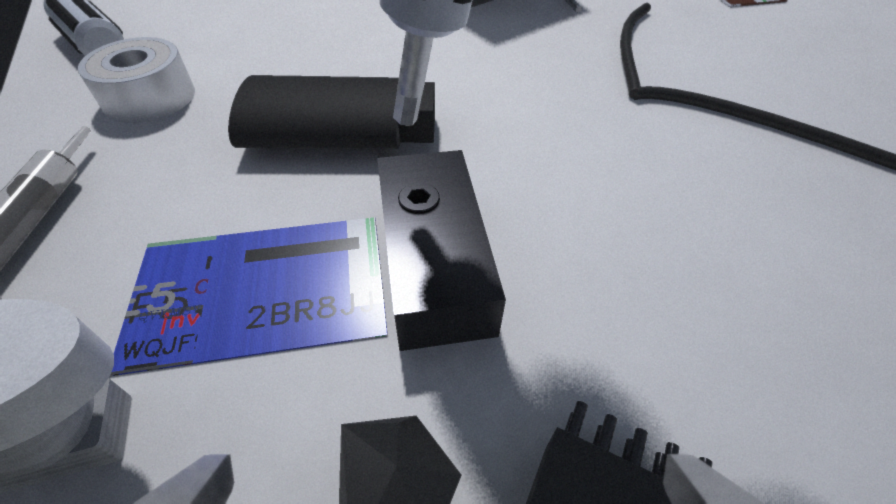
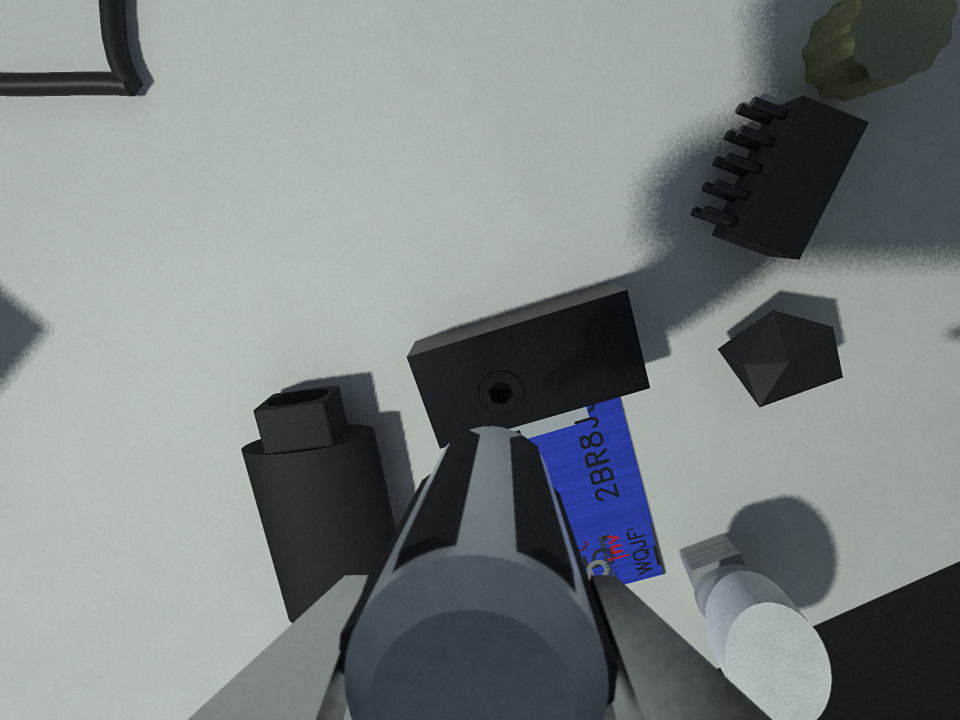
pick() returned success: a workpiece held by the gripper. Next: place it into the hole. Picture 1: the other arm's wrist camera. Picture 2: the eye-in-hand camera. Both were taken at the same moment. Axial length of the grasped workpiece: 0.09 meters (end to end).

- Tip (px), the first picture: (404, 119)
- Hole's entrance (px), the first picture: (418, 196)
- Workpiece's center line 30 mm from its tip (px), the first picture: (421, 22)
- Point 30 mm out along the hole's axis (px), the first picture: (415, 123)
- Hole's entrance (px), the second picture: (500, 393)
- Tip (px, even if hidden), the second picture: (494, 443)
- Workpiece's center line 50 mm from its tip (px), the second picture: (488, 516)
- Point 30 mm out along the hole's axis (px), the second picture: (505, 432)
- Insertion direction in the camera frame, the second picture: [0.00, -0.26, 0.96]
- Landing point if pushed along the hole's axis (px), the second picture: (491, 405)
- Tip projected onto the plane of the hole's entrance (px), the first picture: (409, 189)

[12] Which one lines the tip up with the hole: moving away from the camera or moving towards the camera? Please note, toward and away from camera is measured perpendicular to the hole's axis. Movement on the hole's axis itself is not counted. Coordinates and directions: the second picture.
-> Towards

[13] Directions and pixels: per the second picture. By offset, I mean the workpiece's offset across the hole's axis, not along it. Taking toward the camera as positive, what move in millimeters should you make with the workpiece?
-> 3.5 mm

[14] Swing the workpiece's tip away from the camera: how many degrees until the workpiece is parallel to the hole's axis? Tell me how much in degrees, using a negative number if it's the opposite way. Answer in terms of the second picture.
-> -12

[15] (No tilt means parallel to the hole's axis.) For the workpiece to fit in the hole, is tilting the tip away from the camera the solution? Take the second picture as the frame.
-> No

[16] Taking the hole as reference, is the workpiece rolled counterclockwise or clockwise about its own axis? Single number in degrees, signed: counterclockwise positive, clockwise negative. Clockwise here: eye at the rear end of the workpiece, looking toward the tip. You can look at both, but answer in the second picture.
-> 0

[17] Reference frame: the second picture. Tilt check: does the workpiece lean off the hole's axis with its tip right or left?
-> Right

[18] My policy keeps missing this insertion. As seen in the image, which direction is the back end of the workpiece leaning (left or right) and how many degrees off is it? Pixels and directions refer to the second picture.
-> Left, 2 degrees
